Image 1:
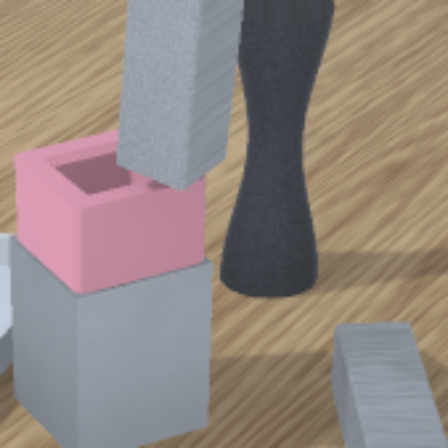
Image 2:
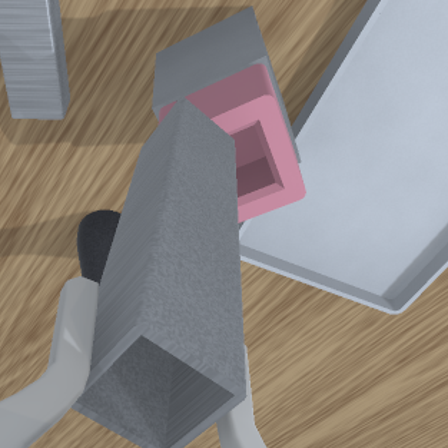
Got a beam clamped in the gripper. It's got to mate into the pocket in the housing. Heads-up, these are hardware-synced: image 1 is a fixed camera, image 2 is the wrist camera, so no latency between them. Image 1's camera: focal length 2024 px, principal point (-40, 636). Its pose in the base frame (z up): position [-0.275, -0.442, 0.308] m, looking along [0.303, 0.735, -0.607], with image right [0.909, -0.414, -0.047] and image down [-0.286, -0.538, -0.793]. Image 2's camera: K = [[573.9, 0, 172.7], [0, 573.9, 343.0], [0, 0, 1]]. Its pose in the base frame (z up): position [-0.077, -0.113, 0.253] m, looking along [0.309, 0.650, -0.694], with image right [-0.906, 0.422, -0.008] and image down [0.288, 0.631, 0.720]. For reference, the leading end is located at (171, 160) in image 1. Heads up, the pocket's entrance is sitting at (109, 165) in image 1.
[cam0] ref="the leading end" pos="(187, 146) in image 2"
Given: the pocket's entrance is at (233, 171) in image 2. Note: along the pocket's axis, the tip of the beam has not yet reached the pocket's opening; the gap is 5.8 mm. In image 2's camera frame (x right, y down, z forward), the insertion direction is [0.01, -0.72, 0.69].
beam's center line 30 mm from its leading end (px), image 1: (181, 46)
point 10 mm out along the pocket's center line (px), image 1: (109, 127)
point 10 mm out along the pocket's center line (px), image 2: (235, 188)
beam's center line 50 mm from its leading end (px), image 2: (176, 228)
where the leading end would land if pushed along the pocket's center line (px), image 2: (187, 136)
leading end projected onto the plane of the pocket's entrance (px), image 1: (170, 182)
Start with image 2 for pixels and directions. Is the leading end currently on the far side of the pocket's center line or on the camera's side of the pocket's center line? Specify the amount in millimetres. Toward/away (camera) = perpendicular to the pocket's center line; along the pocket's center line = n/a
camera's side, 12.7 mm
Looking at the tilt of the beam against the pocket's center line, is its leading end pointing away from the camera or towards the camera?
away
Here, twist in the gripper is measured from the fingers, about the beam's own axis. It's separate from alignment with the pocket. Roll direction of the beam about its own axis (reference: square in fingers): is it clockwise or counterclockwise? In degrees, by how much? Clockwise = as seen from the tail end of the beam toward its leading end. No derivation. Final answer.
clockwise, 9°
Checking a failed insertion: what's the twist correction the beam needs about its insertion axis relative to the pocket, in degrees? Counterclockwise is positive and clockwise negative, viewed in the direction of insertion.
-27°
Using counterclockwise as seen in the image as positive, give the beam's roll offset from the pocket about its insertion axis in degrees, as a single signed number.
27
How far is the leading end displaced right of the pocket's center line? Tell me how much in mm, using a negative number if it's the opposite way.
-13.1
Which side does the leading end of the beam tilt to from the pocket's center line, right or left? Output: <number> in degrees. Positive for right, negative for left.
3
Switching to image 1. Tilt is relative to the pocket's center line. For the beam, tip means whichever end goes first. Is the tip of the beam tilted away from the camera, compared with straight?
Yes
